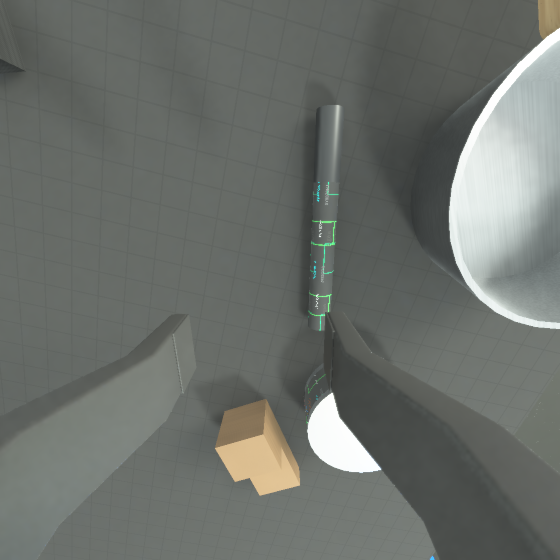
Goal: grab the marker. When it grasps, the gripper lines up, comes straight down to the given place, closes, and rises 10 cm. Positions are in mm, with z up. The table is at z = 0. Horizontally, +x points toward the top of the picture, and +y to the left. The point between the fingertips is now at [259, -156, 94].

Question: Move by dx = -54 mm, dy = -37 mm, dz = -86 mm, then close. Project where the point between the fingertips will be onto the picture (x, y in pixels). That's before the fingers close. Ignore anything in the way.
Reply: [317, 343]

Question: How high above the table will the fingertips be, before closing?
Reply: 8 mm

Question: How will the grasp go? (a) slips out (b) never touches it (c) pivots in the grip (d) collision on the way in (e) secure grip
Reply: b
